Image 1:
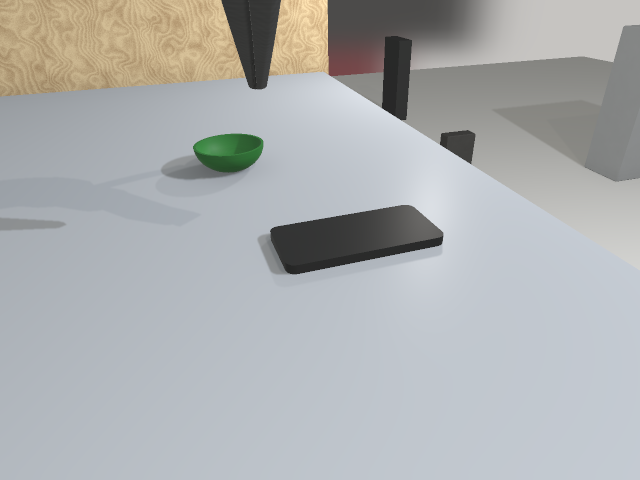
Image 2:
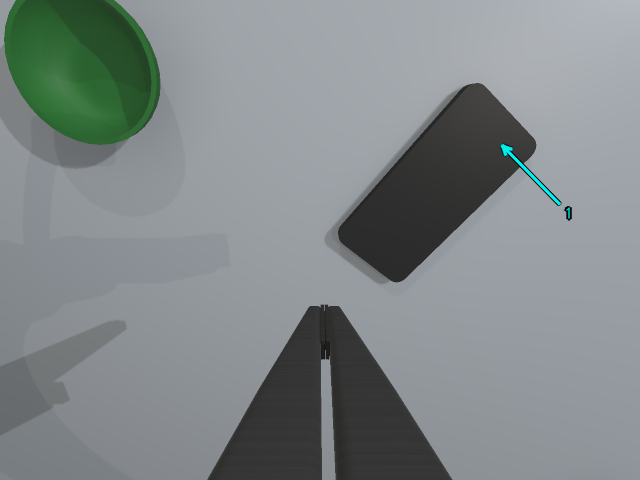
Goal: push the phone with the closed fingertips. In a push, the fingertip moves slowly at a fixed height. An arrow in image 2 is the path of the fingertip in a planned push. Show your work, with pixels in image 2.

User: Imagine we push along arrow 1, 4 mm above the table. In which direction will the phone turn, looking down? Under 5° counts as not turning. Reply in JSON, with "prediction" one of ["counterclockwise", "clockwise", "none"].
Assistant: Center of mass: (430, 192)
Path: (559, 203) to (502, 146)
Looking along the push, its line passes 55 mm right of the center of mass.
Pushing on the right turns it counterclockwise.
Answer: {"prediction": "counterclockwise"}
